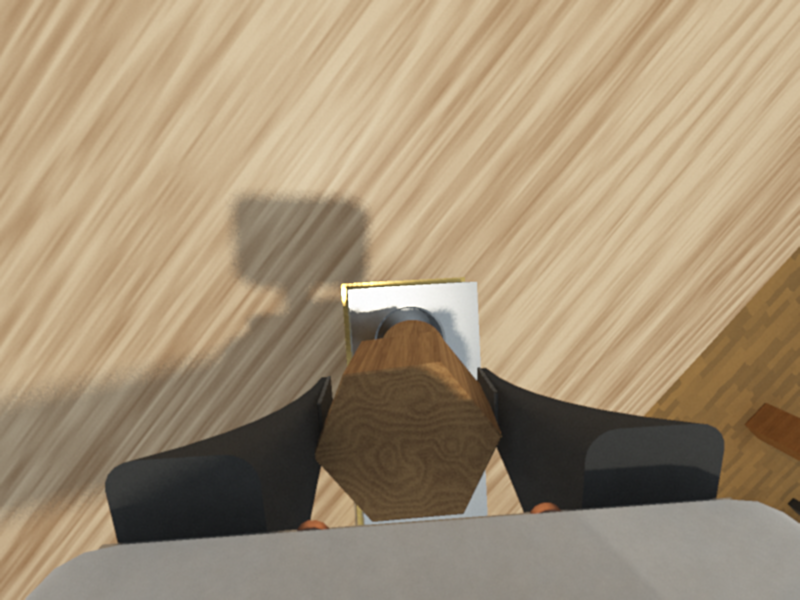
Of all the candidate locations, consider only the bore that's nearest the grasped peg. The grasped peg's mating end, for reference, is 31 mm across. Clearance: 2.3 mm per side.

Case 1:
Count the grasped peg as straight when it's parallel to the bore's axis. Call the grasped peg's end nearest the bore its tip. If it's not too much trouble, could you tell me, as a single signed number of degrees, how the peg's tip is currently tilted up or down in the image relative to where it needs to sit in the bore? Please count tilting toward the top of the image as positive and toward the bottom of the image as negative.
+7.7°
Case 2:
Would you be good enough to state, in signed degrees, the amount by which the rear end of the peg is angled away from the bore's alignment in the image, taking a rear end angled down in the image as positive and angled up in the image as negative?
+7.7°
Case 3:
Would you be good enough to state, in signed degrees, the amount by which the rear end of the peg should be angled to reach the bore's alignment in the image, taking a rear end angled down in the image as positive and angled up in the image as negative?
-7.7°
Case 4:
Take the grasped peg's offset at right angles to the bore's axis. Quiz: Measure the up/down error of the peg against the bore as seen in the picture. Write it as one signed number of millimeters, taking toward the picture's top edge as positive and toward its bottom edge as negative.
-1.8 mm
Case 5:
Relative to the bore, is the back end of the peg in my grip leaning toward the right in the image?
No
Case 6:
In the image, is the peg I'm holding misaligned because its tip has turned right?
Yes
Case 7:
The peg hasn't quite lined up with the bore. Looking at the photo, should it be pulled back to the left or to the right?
It should be pulled back to the right.
